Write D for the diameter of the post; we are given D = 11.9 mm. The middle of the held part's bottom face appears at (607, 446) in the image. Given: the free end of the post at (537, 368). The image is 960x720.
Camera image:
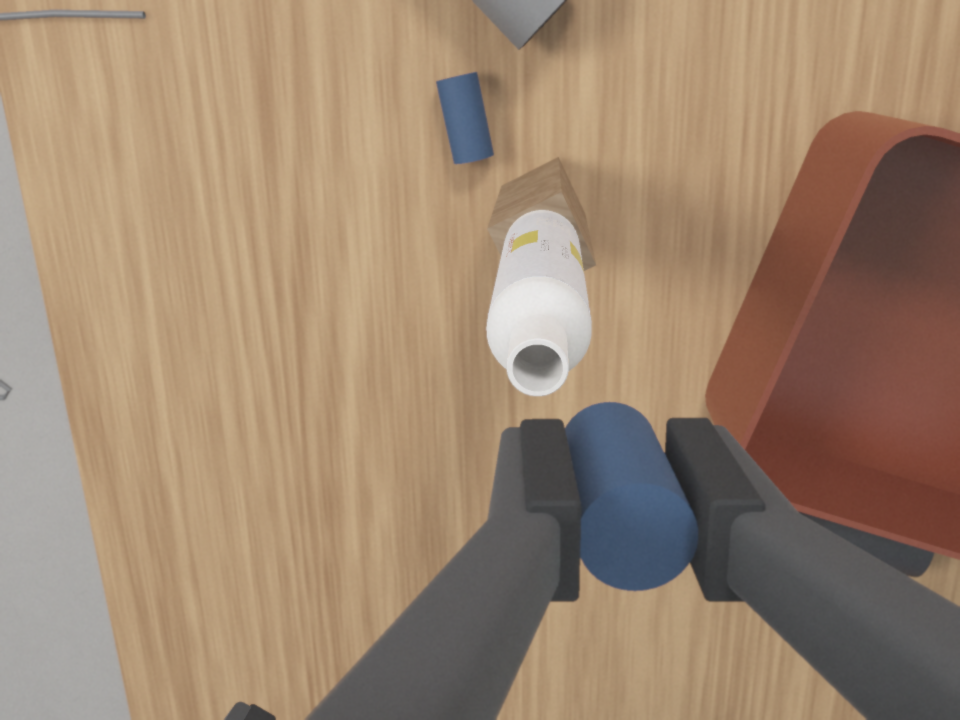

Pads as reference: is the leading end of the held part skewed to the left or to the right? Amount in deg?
0°

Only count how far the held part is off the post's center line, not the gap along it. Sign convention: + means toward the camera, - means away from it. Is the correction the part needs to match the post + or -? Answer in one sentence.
The correction is +.

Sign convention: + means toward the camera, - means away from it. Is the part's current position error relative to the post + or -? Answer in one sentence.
The error is -.

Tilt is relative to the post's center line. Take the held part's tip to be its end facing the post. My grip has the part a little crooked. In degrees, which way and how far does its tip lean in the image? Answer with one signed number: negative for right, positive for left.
4°

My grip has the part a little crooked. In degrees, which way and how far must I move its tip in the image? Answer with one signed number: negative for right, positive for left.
-4°

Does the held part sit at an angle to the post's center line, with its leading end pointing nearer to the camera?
No

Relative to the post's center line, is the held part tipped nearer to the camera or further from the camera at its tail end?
Nearer

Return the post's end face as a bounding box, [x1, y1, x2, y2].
[506, 339, 568, 396]

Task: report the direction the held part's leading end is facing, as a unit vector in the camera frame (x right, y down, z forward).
[0.03, -0.29, 0.96]

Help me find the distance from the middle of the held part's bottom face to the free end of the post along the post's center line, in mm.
23.7 mm

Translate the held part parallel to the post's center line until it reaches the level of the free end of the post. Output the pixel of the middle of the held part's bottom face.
(599, 391)

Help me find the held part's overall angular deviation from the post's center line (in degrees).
5°
